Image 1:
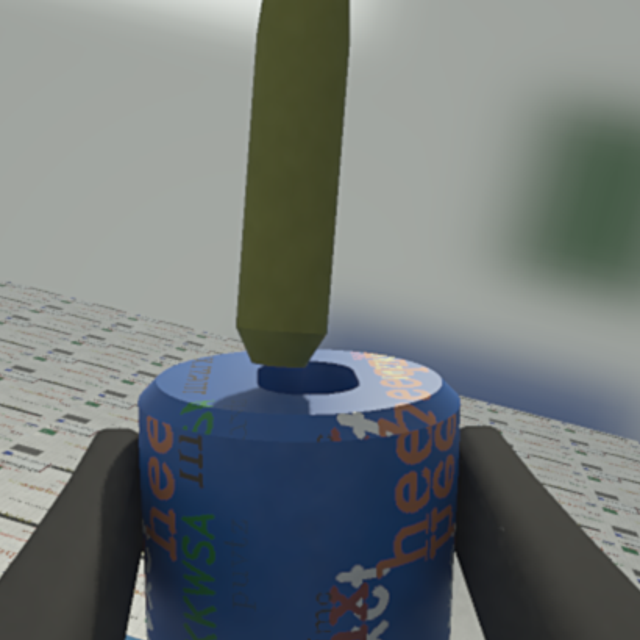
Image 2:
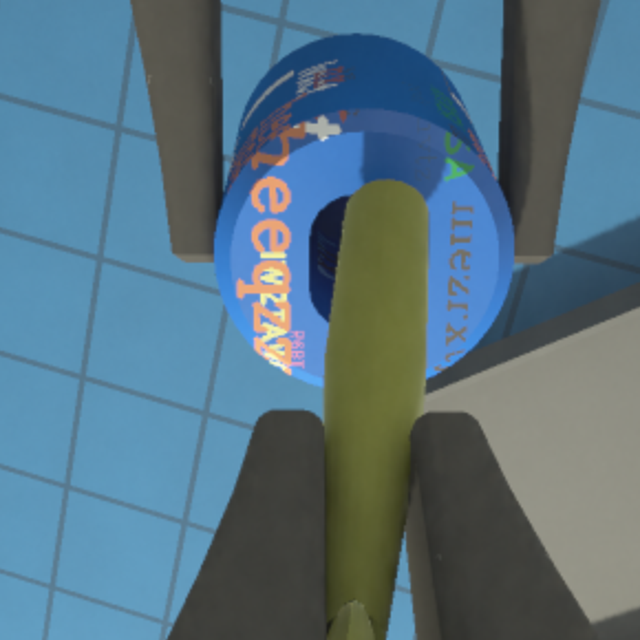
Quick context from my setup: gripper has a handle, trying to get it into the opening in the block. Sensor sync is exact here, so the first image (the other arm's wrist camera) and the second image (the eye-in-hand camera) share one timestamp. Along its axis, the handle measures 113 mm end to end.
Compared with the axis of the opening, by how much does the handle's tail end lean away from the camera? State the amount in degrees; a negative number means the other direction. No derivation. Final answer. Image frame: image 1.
9

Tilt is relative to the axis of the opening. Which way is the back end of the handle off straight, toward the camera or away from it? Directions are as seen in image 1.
Away from the camera, by 9°.

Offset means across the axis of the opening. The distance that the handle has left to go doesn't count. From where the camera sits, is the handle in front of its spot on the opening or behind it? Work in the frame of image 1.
in front

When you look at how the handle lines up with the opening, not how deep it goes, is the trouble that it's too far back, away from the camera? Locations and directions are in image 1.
No

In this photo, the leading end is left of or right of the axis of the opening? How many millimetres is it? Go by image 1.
Left, 3.4 mm

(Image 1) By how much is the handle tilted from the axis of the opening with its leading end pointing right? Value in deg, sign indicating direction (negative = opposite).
-4

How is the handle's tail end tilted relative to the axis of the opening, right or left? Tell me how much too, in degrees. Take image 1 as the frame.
Right, 4°
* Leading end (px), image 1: (278, 363)
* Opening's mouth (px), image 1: (306, 376)
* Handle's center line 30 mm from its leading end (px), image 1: (297, 101)
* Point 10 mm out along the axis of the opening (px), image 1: (307, 296)
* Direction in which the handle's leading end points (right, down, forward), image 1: [-0.07, 0.99, 0.08]
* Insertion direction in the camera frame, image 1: [0.01, 0.97, 0.22]
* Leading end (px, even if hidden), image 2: (387, 226)
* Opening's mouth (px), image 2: (356, 263)
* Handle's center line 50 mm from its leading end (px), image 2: (367, 473)
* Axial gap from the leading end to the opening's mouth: 2.9 mm
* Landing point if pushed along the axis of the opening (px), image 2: (386, 219)
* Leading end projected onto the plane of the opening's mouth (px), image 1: (278, 388)
